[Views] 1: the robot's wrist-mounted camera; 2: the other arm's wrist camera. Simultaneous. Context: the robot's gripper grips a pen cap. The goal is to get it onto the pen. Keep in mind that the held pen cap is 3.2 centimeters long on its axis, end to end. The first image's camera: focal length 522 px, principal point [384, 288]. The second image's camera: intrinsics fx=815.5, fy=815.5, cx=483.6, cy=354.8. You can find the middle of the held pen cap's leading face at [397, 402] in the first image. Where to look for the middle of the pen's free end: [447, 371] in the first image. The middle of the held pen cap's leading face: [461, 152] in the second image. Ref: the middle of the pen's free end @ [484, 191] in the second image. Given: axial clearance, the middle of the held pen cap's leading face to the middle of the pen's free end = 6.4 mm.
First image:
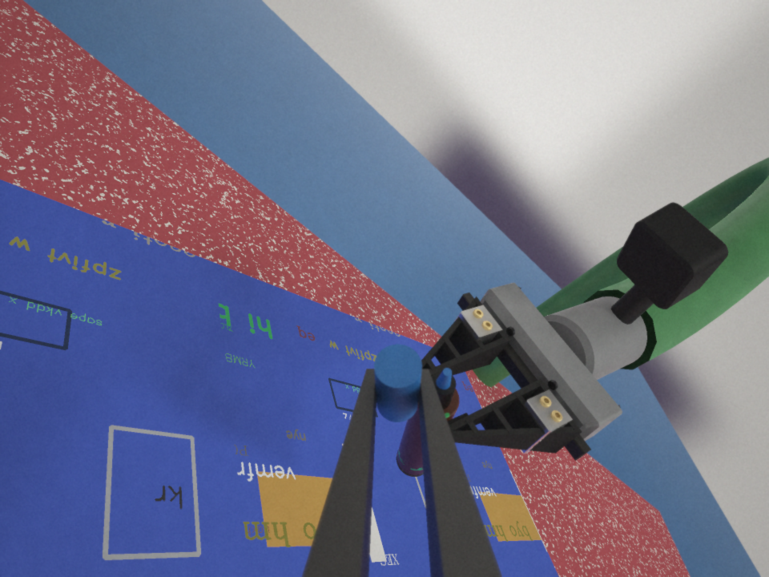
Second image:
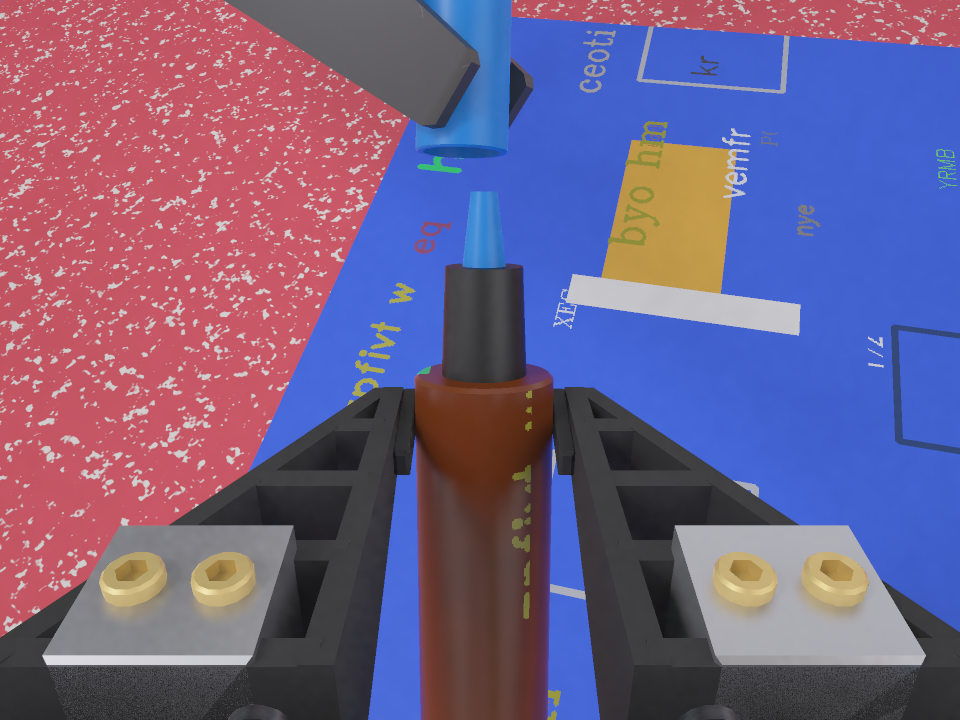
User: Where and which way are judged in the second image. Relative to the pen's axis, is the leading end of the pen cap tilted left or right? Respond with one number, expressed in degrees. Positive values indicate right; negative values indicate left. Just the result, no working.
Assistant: -1
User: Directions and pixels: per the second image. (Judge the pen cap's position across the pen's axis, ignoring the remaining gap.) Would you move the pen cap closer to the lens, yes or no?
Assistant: Yes
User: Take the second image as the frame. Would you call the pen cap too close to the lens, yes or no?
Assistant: No
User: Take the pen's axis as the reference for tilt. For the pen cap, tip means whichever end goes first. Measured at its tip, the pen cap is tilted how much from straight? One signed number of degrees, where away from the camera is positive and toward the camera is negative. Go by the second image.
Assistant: -5°
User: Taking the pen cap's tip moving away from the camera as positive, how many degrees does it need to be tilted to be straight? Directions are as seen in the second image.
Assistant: 5°
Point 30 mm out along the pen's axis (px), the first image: [462, 334]
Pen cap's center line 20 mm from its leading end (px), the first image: [397, 380]
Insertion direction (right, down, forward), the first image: [-0.07, 0.57, 0.82]
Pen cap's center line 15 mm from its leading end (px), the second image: [463, 60]
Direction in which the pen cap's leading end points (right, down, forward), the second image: [-0.02, 0.99, 0.11]
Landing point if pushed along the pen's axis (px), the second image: [461, 191]
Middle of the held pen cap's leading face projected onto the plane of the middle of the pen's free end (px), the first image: [395, 409]
